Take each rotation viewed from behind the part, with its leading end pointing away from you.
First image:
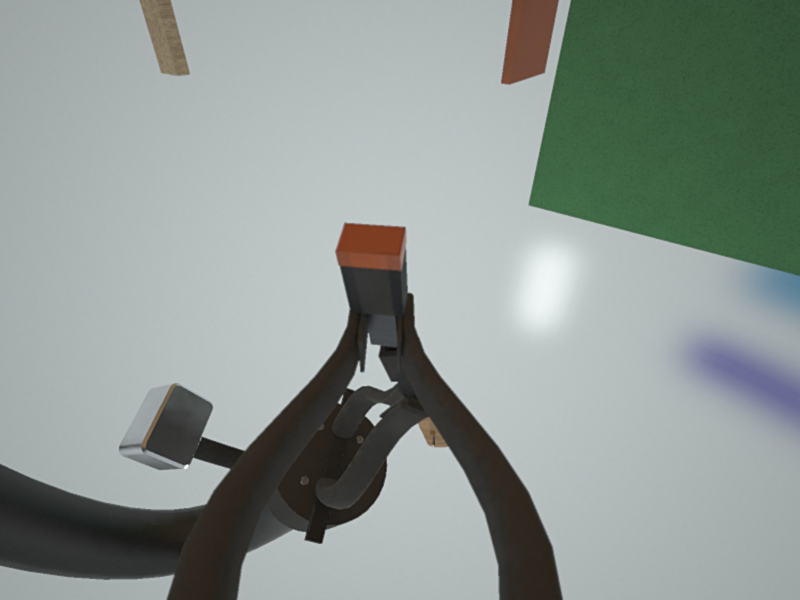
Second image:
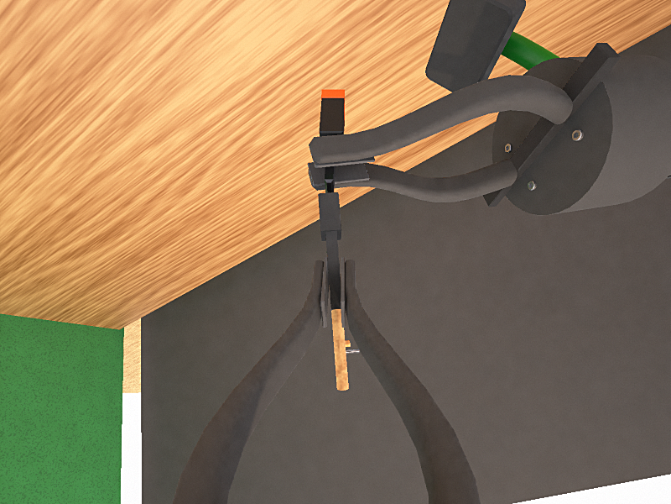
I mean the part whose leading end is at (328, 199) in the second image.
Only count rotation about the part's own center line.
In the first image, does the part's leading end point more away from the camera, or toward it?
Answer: toward
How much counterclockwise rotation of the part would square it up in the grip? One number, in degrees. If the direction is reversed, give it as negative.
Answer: 2.6
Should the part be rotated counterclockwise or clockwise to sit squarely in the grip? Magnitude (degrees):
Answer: counterclockwise, 2.6 degrees
